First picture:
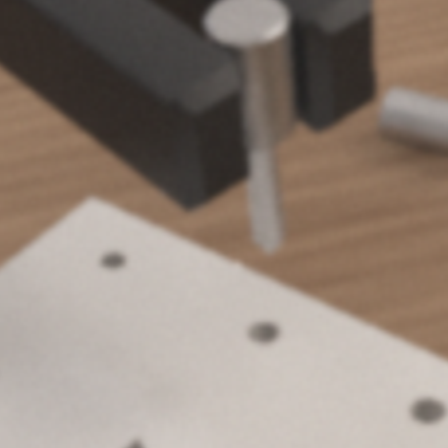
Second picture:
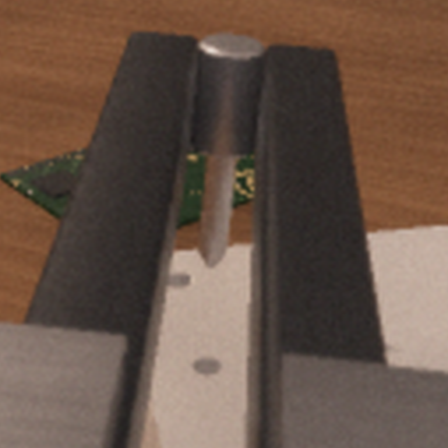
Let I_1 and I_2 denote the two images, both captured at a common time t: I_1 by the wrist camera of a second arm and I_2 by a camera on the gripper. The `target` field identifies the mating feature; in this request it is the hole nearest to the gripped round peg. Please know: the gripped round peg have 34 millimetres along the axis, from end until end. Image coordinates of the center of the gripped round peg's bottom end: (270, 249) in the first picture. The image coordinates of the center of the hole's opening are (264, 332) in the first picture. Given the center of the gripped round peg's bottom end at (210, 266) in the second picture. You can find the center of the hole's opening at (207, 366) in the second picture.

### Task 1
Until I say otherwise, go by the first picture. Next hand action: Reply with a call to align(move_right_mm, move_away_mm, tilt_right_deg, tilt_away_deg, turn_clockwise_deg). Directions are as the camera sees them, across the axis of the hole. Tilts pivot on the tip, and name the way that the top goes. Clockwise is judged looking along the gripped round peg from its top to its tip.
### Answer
align(-1.1, 2.2, 4, 4, 0)
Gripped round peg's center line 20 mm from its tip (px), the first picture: (257, 121)
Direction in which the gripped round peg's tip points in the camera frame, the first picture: [0.06, 0.60, 0.80]
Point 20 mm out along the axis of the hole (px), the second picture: (205, 247)
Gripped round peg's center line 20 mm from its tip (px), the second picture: (223, 140)
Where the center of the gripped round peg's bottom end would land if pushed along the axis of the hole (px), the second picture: (211, 357)
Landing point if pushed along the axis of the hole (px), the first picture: (272, 343)
